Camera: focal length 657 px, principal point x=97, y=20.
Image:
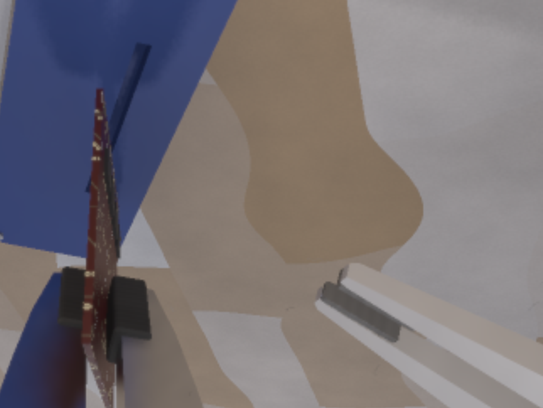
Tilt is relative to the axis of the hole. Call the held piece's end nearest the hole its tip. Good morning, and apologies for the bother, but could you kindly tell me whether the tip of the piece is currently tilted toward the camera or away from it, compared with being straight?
Toward
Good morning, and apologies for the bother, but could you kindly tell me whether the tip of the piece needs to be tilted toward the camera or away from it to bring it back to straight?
Away
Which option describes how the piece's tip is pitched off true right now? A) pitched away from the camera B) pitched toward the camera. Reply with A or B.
B
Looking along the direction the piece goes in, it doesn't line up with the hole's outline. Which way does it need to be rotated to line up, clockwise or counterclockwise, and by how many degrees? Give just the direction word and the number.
clockwise 15
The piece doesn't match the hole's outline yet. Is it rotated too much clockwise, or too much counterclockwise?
It's rotated too much counterclockwise.
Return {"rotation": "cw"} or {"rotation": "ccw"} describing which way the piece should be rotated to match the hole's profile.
{"rotation": "cw"}
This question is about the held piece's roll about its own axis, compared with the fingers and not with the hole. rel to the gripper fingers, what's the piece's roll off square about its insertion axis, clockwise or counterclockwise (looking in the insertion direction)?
counterclockwise
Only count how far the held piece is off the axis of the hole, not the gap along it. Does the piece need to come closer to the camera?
Yes.
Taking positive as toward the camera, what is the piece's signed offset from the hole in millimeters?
-5 mm
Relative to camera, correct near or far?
Near
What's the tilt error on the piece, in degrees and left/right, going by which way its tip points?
3° left
